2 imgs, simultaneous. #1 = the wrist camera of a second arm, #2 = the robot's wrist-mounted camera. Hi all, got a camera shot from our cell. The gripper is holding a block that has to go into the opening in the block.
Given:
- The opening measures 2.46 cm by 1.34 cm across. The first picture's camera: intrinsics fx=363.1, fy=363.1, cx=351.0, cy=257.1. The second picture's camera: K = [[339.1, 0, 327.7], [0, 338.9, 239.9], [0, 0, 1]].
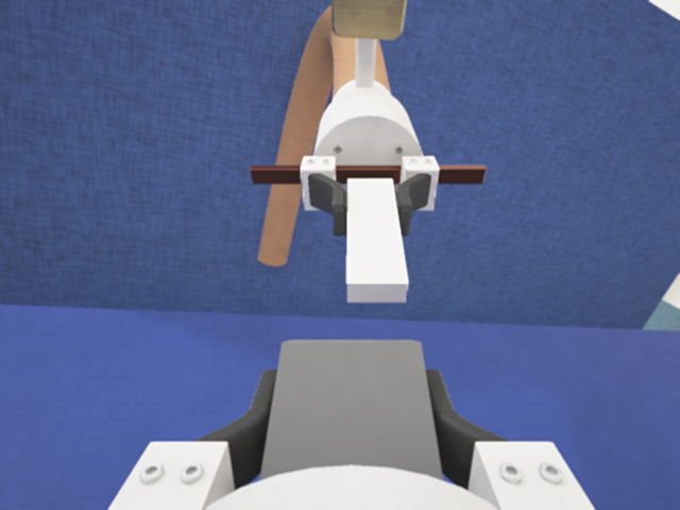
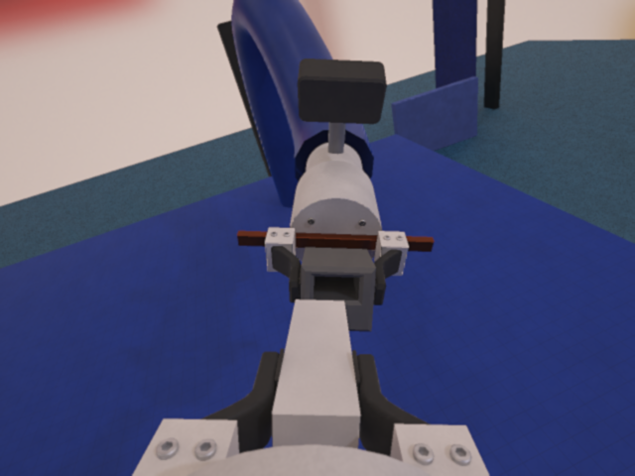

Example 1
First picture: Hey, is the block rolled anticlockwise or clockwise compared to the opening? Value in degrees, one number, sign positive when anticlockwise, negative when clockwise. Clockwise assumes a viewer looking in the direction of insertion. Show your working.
Across its leading end, its midline runs from [346, 293] to [406, 293]
Matched to the opening, that would run from [346, 293] to [406, 293]
So it's rolled about 0°
So: 0
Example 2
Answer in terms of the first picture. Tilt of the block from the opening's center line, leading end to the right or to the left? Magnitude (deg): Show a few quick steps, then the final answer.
Leading end at [376, 293]
50 mm back along its center line: [371, 213]
If it were straight, that would be at [371, 212]
The difference has a component of 0.1 px to the left
At about 2.12 px/mm, that's 0.1 / 2.12 = 0.0 mm
Its back end leans asin(0.0 / 50) = 0° that way
So: 0 deg
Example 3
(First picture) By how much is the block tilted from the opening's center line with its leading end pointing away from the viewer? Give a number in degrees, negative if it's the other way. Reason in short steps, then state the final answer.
Leading end at [376, 293]
50 mm back along its center line: [371, 213]
If it were straight, that would be at [371, 212]
The difference has a component of 0.7 px away from the viewer
At about 1.71 px/mm, that's 0.7 / 1.71 = 0.4 mm
Its back end leans asin(0.4 / 50) = 0° that way
So: 0
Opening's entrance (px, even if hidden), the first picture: [353, 357]
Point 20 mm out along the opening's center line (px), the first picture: [353, 307]
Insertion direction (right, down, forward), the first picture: [0.00, 0.69, -0.72]
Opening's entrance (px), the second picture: [336, 289]
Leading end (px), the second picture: [319, 311]
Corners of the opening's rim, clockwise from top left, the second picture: [313, 277], [360, 278], [358, 302], [313, 300]
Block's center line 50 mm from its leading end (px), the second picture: [317, 379]
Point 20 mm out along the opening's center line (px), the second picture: [337, 304]
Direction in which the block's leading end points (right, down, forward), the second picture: [-0.01, -0.23, 0.97]
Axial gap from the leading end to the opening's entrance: 27.0 mm
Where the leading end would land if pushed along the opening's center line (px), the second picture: [320, 289]
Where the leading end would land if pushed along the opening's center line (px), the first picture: [381, 358]
